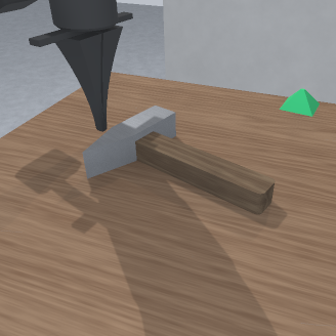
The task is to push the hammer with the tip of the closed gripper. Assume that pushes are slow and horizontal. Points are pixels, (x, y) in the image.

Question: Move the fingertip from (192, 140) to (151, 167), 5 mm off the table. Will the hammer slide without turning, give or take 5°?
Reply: No.
